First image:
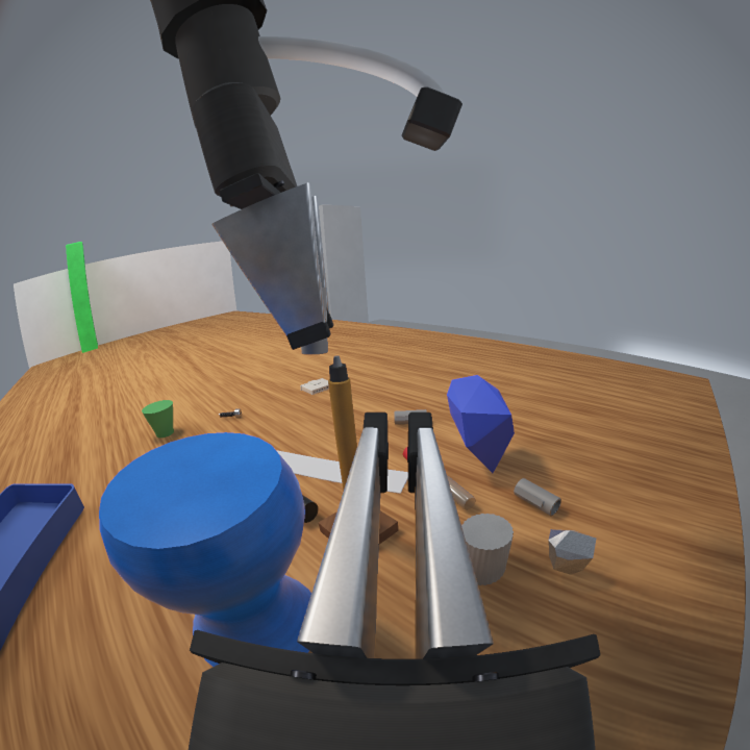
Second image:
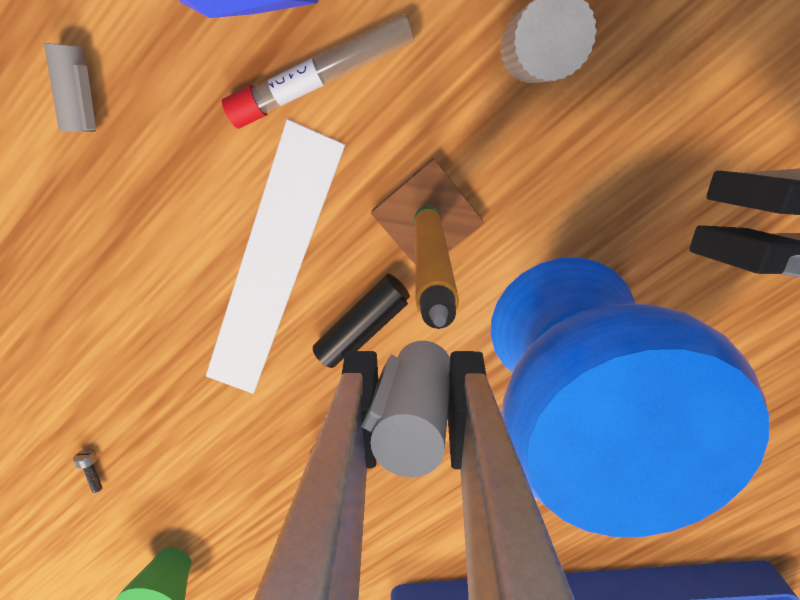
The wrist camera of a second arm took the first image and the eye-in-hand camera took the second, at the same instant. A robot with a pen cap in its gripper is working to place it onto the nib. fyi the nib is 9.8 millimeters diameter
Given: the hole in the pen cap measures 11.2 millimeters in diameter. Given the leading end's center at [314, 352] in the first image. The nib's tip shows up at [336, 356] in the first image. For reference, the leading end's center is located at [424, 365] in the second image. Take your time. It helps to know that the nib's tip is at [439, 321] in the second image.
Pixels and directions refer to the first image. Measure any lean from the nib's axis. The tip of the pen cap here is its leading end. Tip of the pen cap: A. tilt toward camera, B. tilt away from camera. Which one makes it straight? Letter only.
B

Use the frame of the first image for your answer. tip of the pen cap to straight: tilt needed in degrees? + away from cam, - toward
+6°

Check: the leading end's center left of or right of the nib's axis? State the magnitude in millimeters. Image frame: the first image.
10.9 mm left

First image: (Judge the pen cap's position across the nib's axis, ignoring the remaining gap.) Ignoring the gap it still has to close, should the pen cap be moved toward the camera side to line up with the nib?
Yes

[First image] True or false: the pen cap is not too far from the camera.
False
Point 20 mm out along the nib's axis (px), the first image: [332, 317]
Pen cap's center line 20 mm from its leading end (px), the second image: [415, 407]
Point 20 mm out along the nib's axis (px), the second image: [444, 362]
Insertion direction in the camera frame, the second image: [0.04, -0.39, 0.92]
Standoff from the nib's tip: 1.9 mm
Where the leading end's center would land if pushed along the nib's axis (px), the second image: [423, 361]
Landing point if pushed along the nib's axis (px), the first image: [315, 356]
